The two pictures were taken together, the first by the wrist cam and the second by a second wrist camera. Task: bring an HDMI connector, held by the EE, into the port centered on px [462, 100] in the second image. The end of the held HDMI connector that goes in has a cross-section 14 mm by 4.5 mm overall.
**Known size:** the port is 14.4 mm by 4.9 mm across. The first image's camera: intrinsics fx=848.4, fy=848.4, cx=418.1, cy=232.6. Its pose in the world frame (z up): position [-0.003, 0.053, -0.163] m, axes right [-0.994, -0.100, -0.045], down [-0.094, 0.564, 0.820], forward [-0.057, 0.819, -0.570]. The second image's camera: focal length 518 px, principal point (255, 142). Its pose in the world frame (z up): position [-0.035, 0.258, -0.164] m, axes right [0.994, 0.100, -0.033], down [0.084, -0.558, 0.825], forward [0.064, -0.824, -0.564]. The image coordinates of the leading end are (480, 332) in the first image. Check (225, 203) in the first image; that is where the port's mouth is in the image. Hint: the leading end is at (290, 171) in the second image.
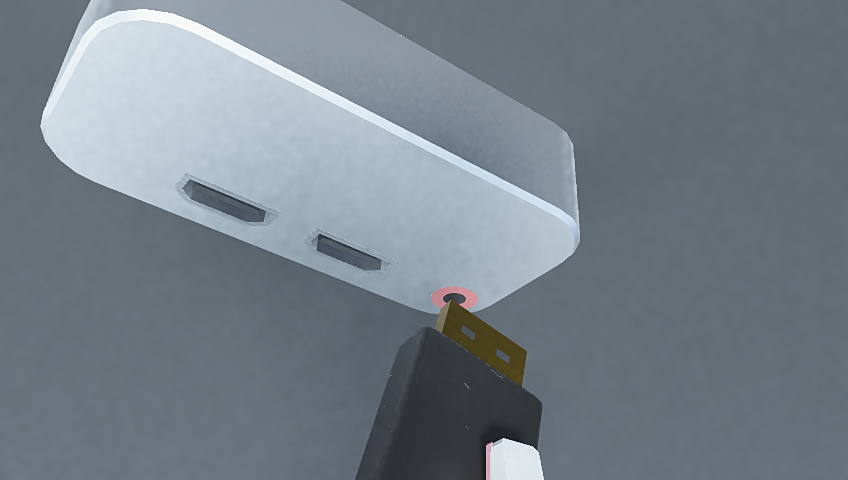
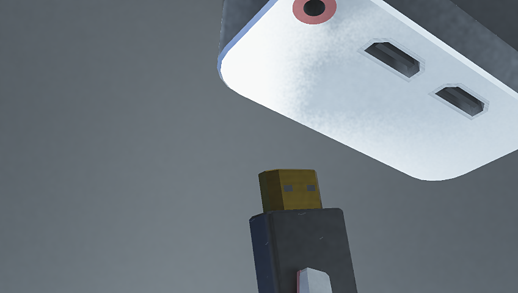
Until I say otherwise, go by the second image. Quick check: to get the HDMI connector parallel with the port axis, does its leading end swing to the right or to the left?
Right
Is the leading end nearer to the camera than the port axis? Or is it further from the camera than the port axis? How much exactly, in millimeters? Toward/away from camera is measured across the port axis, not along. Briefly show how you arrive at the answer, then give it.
The second image: leading end at (290, 171), port at (462, 100)
The first image: leading end at (480, 332), port at (225, 203)
Let g be the gap along the axis, d the offset away from the second image's camera, and s the offset to the right in the second image
s ≈ -39.8 mm
In the second image it looks 6.2 mm out along the axis: 0.8 g + 0.59 d + 0.11 s = 6.2
In the first image it looks 10.6 mm out along the axis: 0.82 g - 0.48 d + 0.31 s = 10.6
Solving: g = 21.4 mm, d = -11.2 mm
So: Nearer, 11.2 mm
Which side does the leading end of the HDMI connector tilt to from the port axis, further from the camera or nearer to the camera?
Nearer
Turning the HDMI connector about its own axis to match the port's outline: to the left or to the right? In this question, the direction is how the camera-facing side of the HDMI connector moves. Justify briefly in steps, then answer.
Across its leading end, its midline runs from (263, 170) to (315, 171)
Matched to the port, that would run from (265, 170) to (313, 171)
So it's rolled about 3° to the left
So: Right
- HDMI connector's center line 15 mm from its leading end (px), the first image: (463, 408)
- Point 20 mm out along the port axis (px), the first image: (201, 311)
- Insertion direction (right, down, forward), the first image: [0.05, -0.82, 0.57]
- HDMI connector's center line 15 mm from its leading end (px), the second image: (301, 240)
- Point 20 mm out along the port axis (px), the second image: (480, 171)
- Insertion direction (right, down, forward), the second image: [0.03, -0.83, 0.56]
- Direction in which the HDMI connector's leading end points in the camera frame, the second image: [-0.13, -0.96, 0.26]
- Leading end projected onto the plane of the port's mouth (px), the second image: (289, 94)
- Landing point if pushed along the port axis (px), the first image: (481, 214)
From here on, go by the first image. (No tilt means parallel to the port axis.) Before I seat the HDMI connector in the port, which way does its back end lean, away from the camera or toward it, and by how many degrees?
Toward the camera, by 18 degrees.
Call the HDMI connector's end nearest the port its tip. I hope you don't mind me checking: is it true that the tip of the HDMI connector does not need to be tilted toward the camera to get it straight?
No
